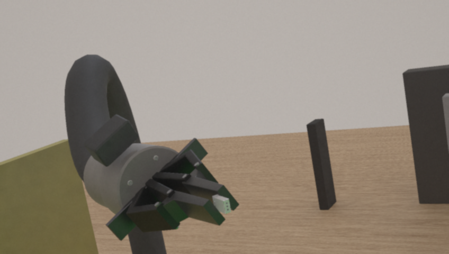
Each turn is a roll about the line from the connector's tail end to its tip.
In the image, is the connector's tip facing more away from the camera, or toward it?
toward
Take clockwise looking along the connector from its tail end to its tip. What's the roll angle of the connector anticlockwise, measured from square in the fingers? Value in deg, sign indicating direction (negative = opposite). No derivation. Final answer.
28
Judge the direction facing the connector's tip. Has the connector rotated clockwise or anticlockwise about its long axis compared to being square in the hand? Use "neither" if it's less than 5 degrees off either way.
clockwise
